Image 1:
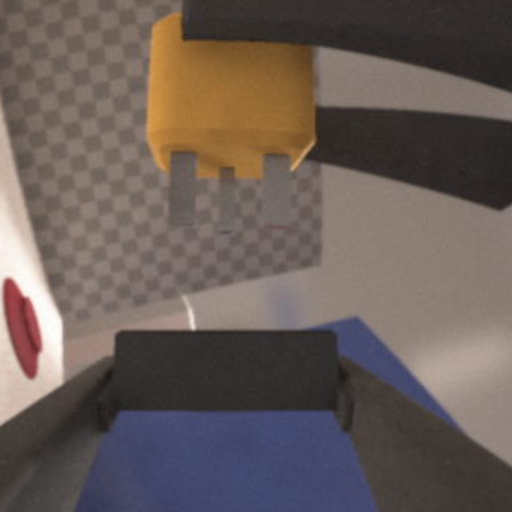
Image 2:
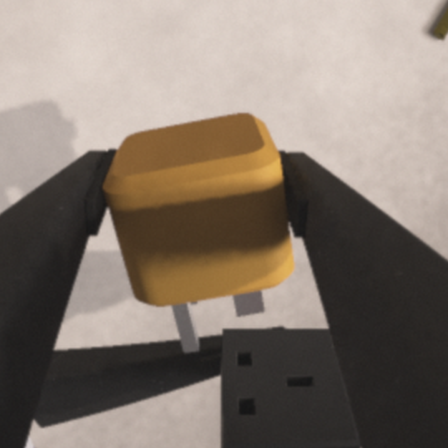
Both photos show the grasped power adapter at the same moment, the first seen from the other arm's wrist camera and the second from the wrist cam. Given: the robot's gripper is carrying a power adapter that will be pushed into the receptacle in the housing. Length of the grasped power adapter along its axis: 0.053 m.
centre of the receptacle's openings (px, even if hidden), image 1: (228, 335)
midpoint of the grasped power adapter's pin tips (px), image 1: (227, 231)
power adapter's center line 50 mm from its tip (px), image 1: (229, 53)
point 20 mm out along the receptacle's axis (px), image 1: (228, 266)
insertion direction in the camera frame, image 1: [0.00, 1.00, -0.05]
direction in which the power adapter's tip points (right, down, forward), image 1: [-0.01, 0.99, 0.15]
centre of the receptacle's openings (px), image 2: (276, 380)
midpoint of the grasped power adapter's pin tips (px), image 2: (224, 316)
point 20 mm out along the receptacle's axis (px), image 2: (282, 330)
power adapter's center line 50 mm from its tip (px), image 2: (190, 152)
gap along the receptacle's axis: 25 mm
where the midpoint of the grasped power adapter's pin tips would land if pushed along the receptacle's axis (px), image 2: (221, 379)
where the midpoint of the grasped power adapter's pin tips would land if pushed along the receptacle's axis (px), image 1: (227, 328)

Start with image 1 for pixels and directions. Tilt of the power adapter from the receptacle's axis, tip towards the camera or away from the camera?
away

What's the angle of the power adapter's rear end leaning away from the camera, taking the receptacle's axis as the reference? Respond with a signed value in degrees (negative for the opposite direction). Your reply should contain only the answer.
-11

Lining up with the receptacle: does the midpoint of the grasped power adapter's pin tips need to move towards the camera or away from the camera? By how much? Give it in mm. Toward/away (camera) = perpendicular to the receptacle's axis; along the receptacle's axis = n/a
away, 17 mm

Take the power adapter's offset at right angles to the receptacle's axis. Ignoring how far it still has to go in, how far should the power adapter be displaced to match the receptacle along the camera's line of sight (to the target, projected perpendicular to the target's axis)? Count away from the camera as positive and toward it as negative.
+17 mm
